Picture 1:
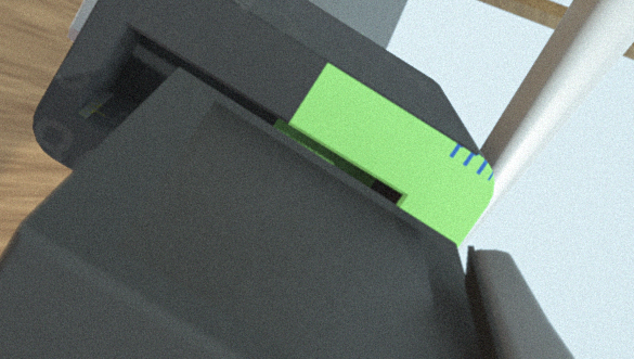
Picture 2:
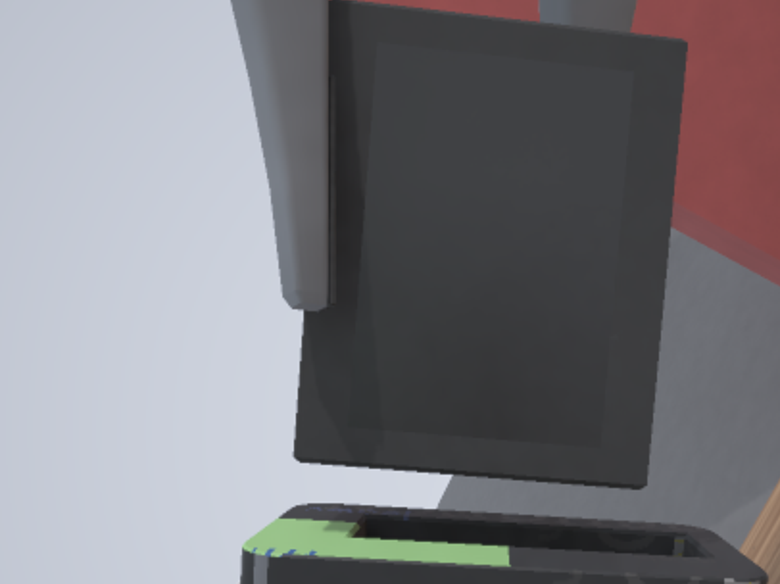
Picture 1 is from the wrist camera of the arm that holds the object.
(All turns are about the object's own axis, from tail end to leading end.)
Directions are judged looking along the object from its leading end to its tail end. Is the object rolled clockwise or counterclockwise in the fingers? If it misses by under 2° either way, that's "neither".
counterclockwise
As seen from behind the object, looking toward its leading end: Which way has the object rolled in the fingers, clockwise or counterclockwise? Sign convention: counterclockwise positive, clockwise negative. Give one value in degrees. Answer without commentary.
-32
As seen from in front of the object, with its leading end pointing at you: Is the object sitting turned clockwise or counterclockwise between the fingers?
counterclockwise
